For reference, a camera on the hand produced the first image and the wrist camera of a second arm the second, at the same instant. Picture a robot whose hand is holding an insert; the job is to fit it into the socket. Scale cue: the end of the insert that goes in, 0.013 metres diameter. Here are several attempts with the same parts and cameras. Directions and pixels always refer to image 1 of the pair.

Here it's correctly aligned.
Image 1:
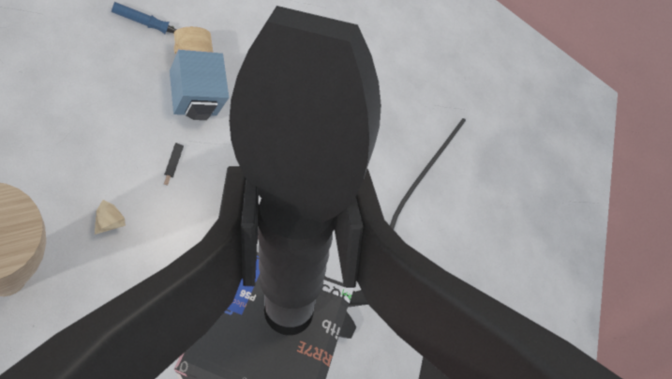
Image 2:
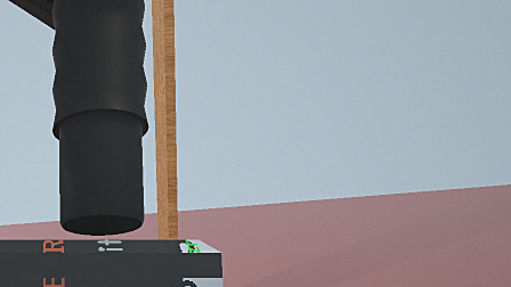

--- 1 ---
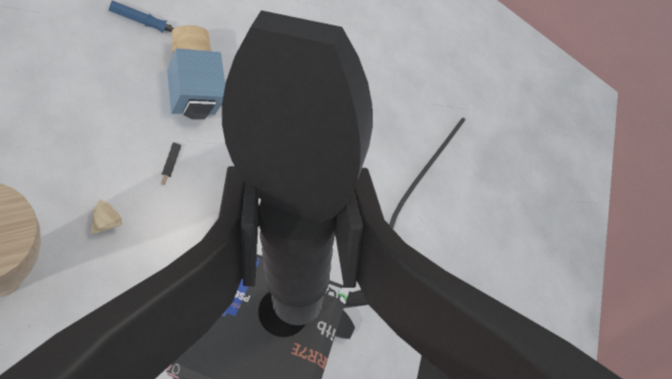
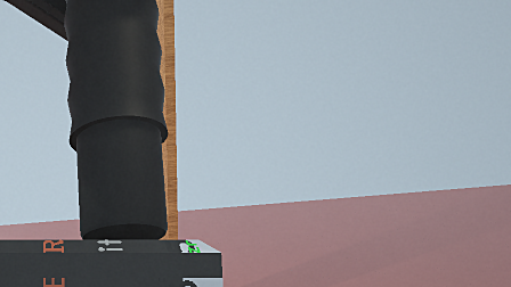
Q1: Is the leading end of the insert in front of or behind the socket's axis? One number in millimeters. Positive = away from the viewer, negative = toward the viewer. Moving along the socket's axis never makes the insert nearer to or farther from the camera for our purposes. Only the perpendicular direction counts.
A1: +2.2

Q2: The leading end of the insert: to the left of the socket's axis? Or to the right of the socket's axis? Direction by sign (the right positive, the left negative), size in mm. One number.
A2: +3.4

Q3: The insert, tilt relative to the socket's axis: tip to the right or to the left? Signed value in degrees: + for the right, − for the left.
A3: +3

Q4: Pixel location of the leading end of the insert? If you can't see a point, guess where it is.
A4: (297, 300)

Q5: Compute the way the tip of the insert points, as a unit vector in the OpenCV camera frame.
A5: [0.05, 0.61, 0.79]

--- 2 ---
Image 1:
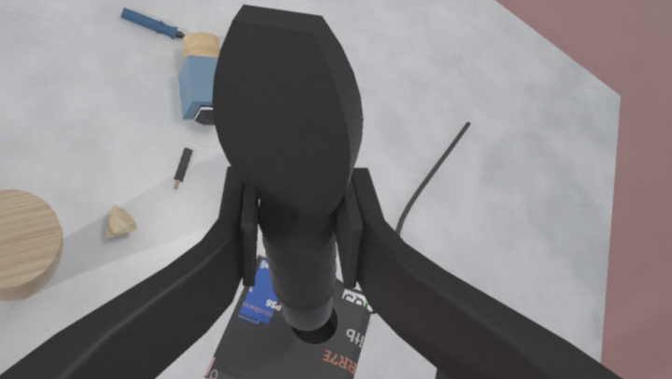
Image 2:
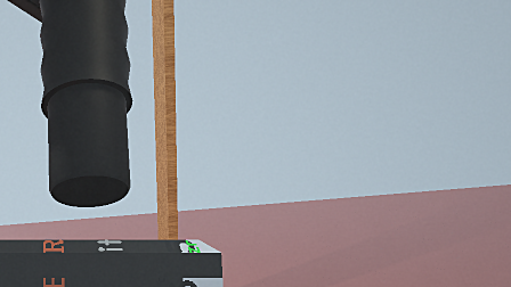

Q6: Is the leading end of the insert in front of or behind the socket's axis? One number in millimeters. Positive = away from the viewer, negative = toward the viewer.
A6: -1.2

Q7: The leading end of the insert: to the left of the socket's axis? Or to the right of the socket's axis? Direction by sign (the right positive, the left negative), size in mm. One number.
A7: -2.4

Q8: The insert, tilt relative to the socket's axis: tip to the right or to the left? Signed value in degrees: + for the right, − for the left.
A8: +6

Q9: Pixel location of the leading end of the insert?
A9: (306, 306)

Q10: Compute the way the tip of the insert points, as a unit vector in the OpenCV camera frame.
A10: [0.10, 0.64, 0.76]

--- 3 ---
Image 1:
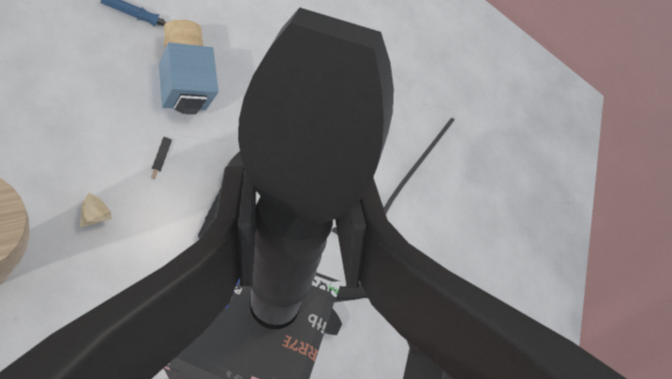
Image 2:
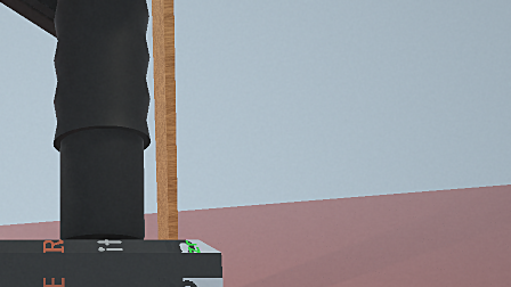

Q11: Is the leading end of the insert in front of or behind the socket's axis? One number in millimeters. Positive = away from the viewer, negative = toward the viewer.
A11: 0.0

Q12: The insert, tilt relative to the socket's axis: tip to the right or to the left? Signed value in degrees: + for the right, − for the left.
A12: -3

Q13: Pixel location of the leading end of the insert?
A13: (275, 300)

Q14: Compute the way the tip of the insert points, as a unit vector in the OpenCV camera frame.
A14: [-0.07, 0.61, 0.79]

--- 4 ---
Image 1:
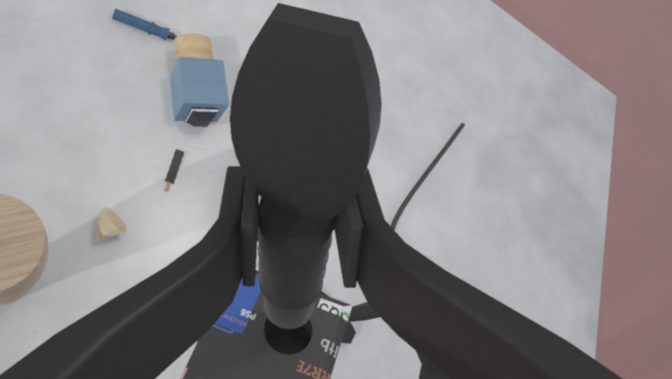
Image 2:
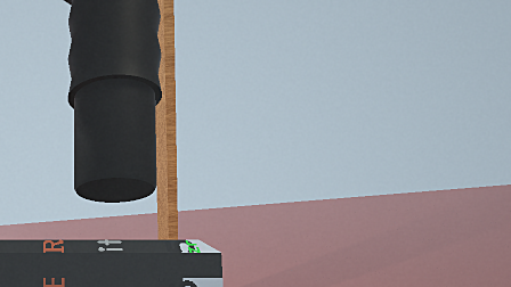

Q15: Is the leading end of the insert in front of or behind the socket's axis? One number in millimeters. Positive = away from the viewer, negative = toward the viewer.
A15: +2.5

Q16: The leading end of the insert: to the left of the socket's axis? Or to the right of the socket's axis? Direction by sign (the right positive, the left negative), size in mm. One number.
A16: -0.5

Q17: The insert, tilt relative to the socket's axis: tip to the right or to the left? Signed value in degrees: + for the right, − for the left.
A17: 0

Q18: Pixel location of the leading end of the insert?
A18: (288, 304)

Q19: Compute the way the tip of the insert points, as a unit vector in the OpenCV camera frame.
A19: [0.00, 0.63, 0.78]
